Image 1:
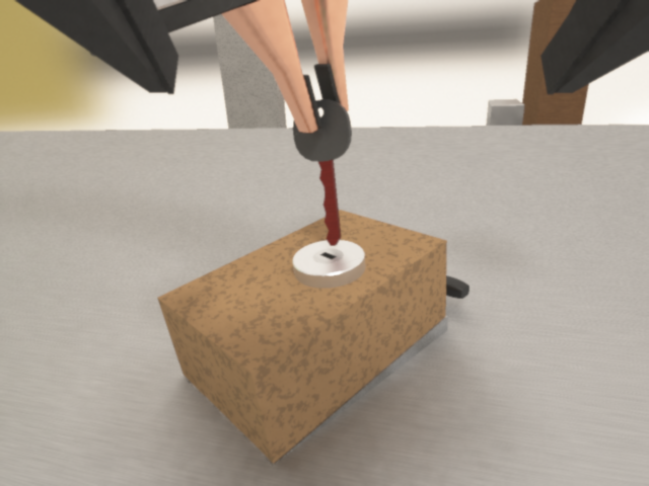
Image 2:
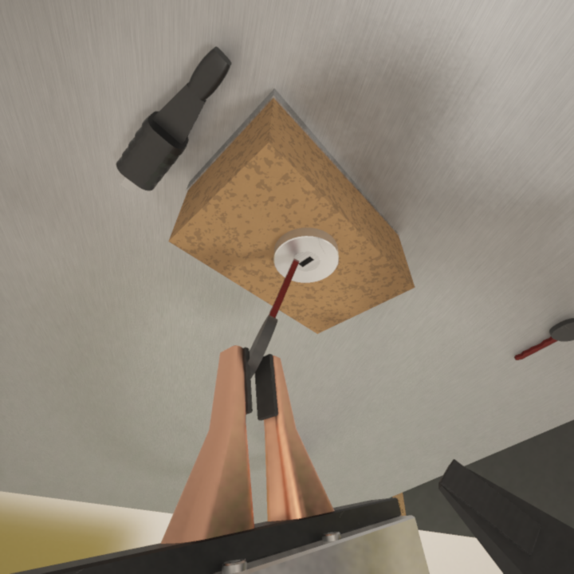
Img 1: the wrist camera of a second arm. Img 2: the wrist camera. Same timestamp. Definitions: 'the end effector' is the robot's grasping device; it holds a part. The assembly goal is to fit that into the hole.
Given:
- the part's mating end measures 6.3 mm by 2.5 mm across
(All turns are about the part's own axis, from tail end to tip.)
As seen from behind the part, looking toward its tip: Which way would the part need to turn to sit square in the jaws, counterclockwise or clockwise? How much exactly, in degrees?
Clockwise, 31°

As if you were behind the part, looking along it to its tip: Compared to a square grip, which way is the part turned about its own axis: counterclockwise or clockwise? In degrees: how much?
Counterclockwise, 31°

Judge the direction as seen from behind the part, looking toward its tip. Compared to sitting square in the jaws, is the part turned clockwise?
No

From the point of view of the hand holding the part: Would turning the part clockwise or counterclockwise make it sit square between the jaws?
Clockwise
